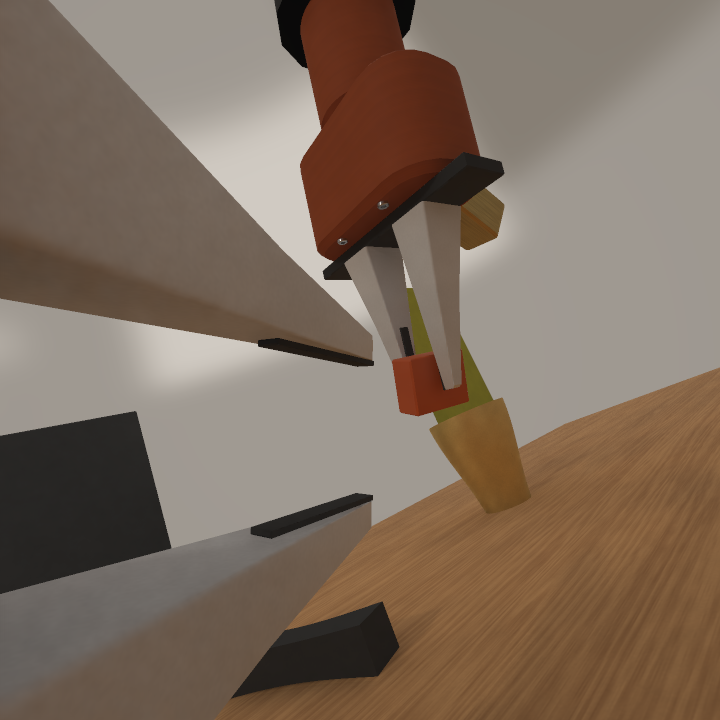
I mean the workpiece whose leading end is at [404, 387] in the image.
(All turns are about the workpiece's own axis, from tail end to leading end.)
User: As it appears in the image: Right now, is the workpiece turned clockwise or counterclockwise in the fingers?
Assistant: Clockwise
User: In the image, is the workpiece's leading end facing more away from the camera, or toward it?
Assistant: Toward
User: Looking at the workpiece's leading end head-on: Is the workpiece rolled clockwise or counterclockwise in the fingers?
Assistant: Clockwise
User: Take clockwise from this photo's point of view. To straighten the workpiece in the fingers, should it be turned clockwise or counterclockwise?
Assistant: Counterclockwise
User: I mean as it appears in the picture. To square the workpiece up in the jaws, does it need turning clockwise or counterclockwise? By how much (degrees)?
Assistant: 11 deg counterclockwise
